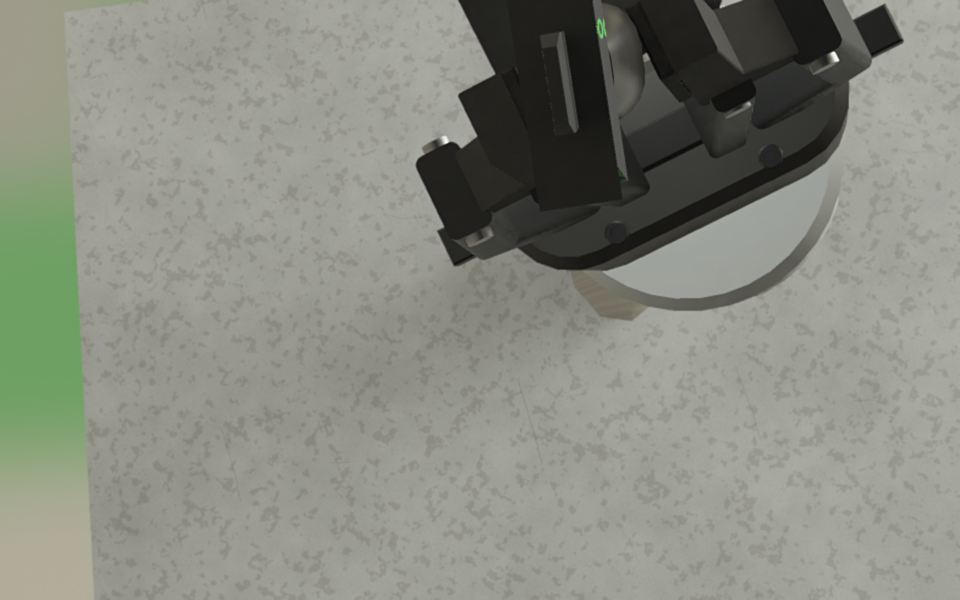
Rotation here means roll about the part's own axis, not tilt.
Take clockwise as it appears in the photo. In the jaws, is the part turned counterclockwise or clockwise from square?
Clockwise

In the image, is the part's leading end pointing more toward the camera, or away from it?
Toward
